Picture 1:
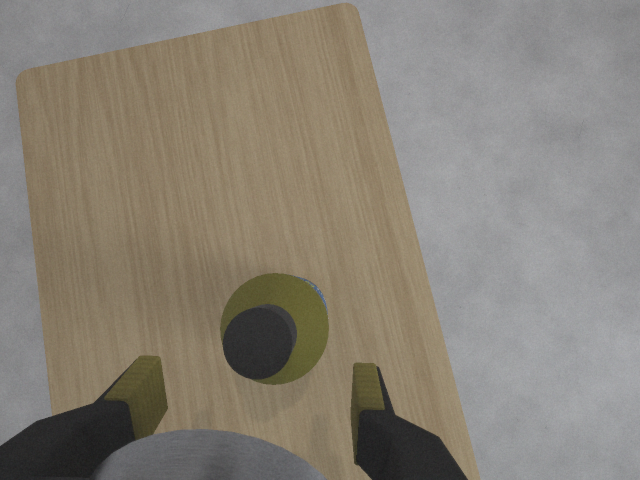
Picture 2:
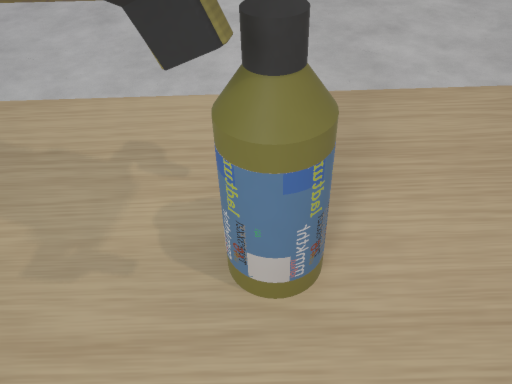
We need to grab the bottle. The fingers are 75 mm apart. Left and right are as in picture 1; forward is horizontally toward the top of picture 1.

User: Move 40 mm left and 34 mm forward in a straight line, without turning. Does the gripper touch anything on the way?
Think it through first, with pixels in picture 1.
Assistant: Path of the gripper's tip: [257, 386] to [163, 300]
Height above the table: 151 mm to 151 mm
After 31 mm, a finger hits the bottle at [292, 342].
Answer: Yes.
